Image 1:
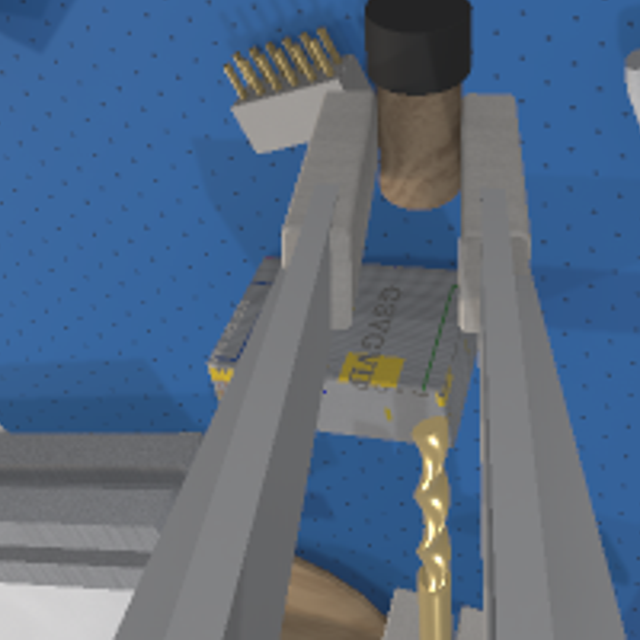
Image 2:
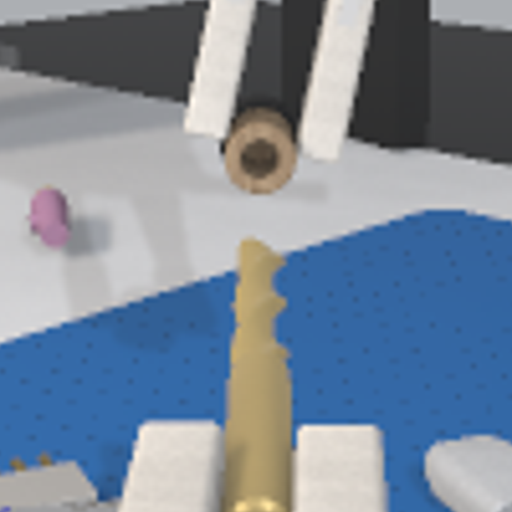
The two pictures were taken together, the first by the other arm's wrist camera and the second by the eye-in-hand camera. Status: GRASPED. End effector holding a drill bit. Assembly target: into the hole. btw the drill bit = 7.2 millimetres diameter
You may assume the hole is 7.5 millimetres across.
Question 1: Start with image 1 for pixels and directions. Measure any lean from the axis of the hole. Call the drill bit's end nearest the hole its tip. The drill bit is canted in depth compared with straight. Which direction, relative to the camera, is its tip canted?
Toward the camera

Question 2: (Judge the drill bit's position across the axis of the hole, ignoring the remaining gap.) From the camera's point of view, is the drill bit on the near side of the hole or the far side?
The far side.

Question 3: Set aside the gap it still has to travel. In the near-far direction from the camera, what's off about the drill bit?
It's too far from the camera.
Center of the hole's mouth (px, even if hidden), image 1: (420, 184)
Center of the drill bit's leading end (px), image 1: (429, 426)
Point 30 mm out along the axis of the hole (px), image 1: (422, 325)
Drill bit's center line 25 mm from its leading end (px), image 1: (432, 509)
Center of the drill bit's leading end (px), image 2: (261, 254)
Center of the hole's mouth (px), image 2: (260, 159)
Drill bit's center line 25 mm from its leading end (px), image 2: (260, 312)
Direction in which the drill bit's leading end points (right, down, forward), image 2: [-0.03, -0.21, 0.98]
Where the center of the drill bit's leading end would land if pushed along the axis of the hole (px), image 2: (259, 182)
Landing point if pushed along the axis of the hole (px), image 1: (426, 168)

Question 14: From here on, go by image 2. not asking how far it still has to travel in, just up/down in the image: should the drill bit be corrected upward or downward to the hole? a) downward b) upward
b
